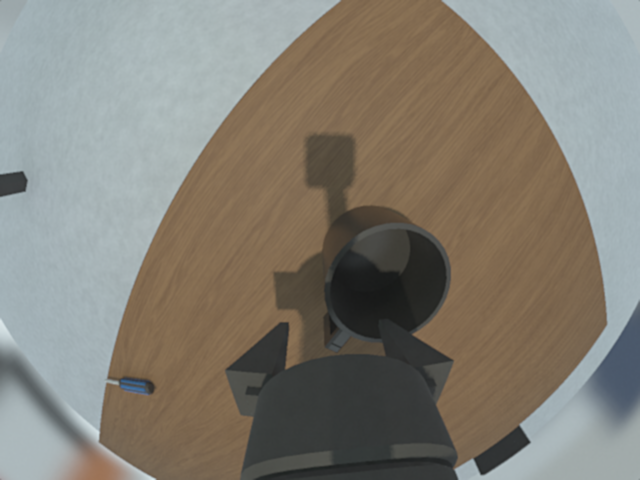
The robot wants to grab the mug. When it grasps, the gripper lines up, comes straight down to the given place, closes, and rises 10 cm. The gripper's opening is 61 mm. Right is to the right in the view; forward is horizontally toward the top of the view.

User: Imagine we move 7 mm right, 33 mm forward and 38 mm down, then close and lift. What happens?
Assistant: It's held firmly, and lifts cleanly.

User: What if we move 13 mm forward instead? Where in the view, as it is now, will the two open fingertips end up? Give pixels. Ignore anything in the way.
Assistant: (288, 309) and (380, 306)

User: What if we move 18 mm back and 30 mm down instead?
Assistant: (294, 321) and (368, 320)

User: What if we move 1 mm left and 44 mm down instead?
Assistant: (293, 295) and (366, 293)

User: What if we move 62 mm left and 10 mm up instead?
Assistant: (199, 327) and (286, 333)
